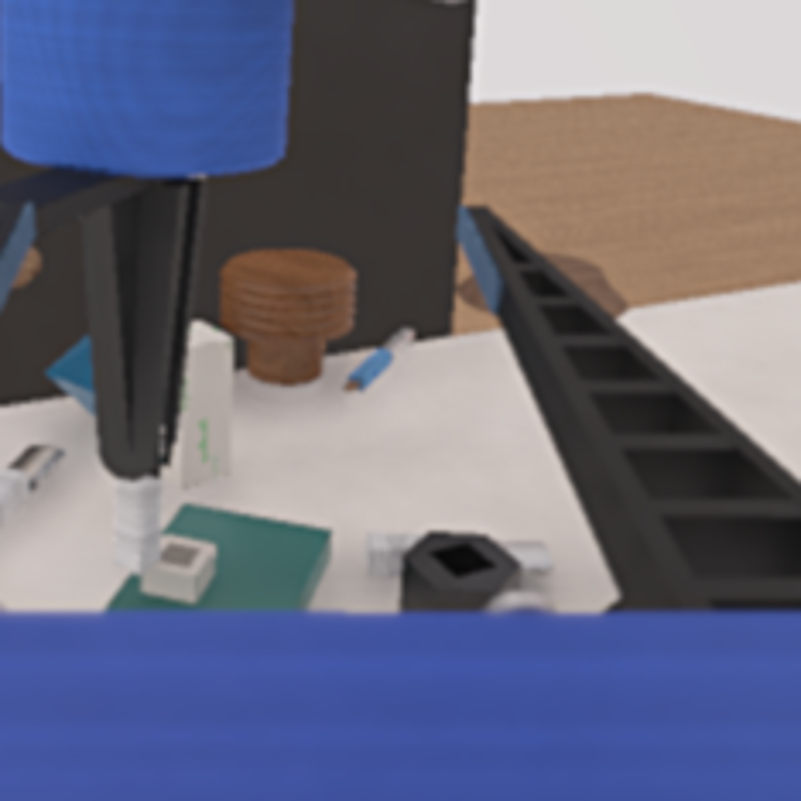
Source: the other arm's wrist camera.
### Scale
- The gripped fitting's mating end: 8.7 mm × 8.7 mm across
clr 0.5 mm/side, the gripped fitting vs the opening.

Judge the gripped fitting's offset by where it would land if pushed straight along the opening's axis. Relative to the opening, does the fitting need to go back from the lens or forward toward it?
Back from the lens, 5 mm.

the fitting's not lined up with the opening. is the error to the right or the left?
to the left
